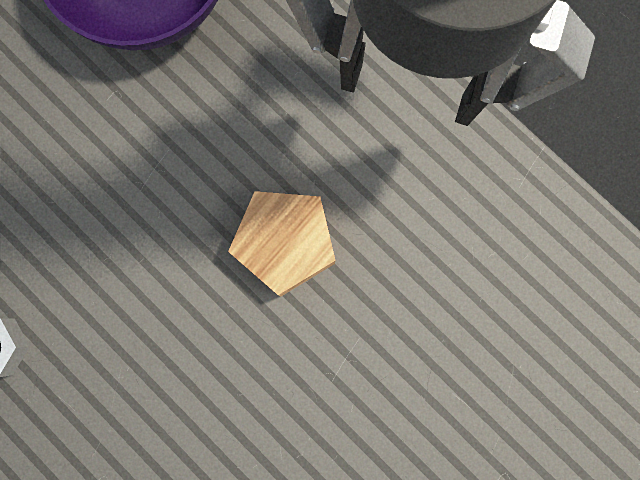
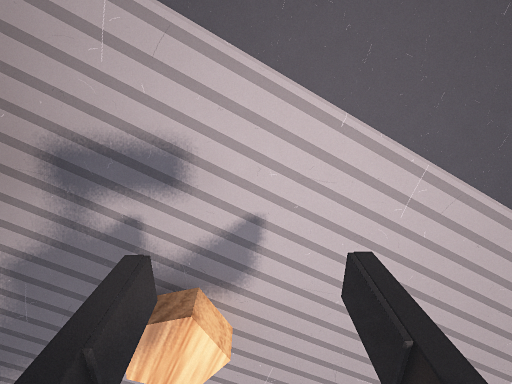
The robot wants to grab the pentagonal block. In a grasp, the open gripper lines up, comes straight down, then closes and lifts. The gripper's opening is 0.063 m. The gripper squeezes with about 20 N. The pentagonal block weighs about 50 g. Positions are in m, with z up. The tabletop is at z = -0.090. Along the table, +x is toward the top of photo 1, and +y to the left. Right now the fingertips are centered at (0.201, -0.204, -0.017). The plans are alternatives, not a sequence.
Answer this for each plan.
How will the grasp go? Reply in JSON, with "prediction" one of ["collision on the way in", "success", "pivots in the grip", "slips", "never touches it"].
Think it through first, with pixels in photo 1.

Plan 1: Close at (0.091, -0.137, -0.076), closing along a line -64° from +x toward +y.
Open fingertips: (258, 301) and (342, 261)
Their height above the table: 0.014 m
Way in: clear.
The fingers overlap it by 0.011 m from their tips.
Width at the pads: 0.049 m
Once gripped, the pads press on it about 20° from head-on.
Weight: about 50 g
Center of mass: (284, 241), 0.027 m horizontally from the middle of where it's gripped
The pads can hold that.
Answer: {"prediction": "success"}

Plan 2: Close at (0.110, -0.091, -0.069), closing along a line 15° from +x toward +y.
Open fingertips: (220, 207) and (242, 298)
Their height above the table: 0.021 m
Way in: clear.
The fingers overlap it by 0.004 m from their tips.
They meet a corner or a slope.
That's too steep for friction to hold.
Answer: {"prediction": "slips"}

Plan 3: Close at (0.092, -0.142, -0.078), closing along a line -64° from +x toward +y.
Open fingertips: (265, 300) and (349, 260)
Their height above the table: 0.012 m
Way in: clear.
The fingers overlap it by 0.013 m from their tips.
Width at the pads: 0.049 m
Once gripped, the pads press on it about 20° from head-on.
Weight: about 50 g
Center of mass: (284, 241), 0.028 m horizontally from the middle of where it's gripped
The pads can hold that.
Answer: {"prediction": "success"}
